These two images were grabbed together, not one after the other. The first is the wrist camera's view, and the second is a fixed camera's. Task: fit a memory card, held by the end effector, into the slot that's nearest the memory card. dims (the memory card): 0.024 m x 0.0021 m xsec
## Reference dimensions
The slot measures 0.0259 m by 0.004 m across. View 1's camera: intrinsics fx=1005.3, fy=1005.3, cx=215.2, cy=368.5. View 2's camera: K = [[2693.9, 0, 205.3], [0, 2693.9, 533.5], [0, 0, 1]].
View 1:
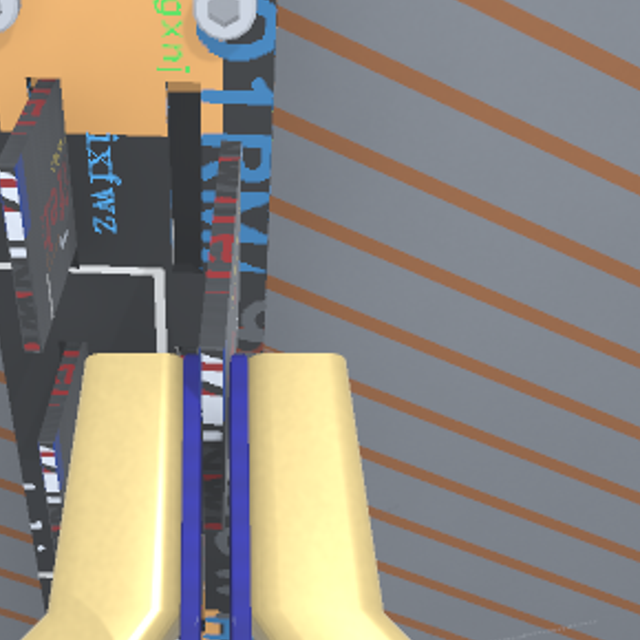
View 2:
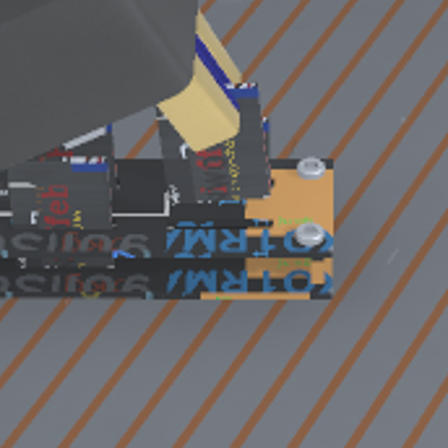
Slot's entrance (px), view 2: (219, 224)
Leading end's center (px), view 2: (219, 199)
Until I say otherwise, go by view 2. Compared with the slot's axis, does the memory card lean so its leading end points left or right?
Right
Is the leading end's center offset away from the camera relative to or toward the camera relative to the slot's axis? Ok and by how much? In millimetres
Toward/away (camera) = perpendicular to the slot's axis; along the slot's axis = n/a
Toward, 6 mm
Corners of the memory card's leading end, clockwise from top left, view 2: (169, 199), (270, 193), (270, 198), (169, 204)
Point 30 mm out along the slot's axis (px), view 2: (216, 122)
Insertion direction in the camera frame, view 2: [0.03, 0.71, 0.70]
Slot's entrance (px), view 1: (185, 183)
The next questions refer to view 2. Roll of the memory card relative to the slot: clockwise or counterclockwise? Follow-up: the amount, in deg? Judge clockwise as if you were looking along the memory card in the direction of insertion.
0 degrees
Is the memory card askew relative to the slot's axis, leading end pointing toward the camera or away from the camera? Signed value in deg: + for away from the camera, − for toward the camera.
0
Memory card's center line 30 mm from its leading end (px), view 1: (214, 432)
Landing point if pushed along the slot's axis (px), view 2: (221, 240)
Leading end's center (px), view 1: (230, 235)
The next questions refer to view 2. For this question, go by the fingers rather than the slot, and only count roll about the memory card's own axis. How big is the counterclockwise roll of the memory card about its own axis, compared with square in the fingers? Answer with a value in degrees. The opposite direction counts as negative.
0
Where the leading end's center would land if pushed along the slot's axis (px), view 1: (236, 180)
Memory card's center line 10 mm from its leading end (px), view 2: (215, 165)
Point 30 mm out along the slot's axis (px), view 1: (158, 332)
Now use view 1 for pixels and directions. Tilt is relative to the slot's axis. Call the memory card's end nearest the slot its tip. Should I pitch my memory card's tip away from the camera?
Yes.
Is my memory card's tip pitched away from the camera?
No.
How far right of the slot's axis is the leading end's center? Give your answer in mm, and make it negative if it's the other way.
6
